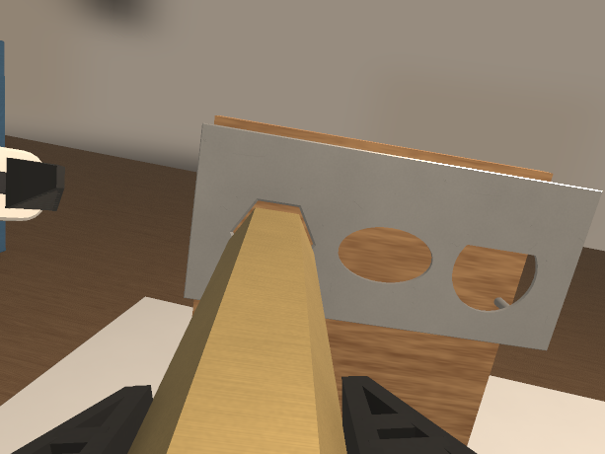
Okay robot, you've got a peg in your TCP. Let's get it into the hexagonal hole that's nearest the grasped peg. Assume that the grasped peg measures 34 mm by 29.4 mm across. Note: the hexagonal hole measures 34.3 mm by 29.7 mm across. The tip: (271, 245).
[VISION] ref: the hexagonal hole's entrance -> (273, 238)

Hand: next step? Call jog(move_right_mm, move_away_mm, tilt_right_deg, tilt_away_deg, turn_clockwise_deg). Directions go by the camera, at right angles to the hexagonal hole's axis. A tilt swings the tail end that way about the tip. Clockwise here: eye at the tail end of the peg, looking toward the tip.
jog(0.1, -0.1, 0, 0, 0)
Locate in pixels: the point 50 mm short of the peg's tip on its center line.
(264, 297)
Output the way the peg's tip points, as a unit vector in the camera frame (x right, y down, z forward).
[-0.02, -0.26, 0.96]
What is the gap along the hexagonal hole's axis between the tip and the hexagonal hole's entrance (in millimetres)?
10.2 mm
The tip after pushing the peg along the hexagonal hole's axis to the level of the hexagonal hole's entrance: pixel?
(272, 238)
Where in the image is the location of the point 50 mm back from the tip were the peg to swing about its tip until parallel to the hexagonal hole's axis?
(263, 297)
